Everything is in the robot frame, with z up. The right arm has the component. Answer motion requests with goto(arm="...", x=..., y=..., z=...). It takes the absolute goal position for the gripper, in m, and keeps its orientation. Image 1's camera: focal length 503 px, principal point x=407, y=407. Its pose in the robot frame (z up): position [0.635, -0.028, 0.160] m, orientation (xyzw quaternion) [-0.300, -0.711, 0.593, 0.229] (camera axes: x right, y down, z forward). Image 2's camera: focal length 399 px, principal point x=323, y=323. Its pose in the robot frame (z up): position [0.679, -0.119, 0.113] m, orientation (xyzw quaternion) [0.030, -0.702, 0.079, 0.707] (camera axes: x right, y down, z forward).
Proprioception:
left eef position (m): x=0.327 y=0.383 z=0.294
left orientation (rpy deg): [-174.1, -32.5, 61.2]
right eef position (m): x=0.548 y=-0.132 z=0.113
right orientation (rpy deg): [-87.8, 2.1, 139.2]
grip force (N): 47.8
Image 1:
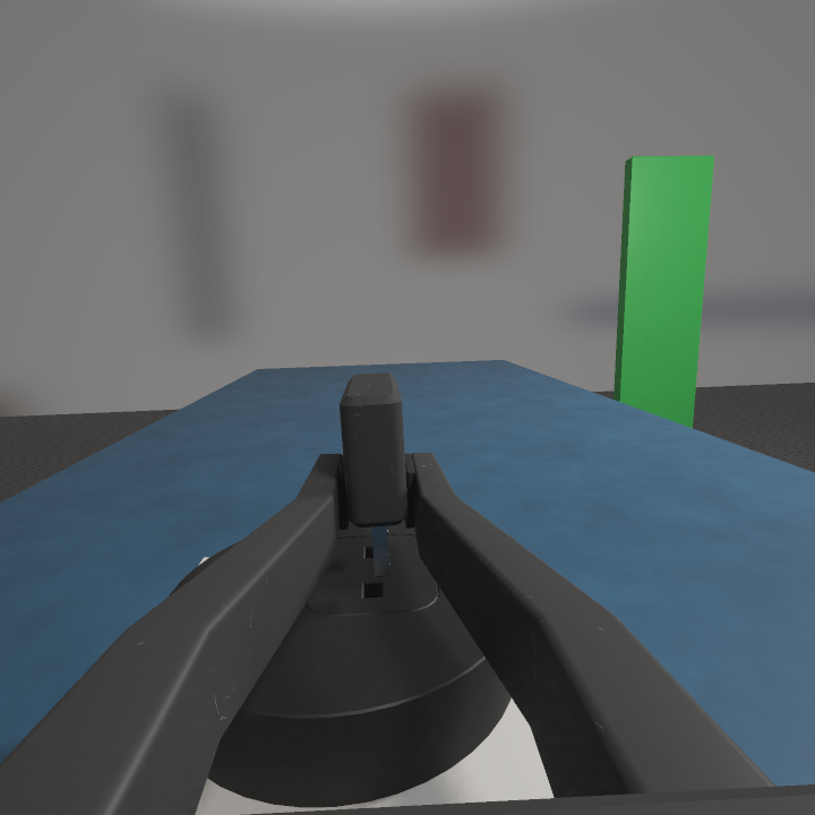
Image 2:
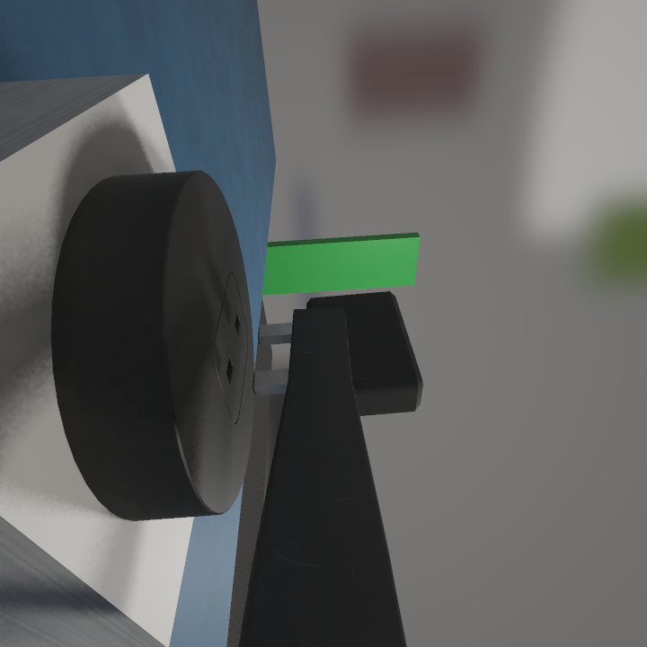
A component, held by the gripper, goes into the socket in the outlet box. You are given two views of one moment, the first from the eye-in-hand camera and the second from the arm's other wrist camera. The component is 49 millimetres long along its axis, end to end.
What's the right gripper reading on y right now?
-0.132 m
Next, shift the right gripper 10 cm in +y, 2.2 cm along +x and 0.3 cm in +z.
goto(arm="right", x=0.570, y=-0.032, z=0.116)
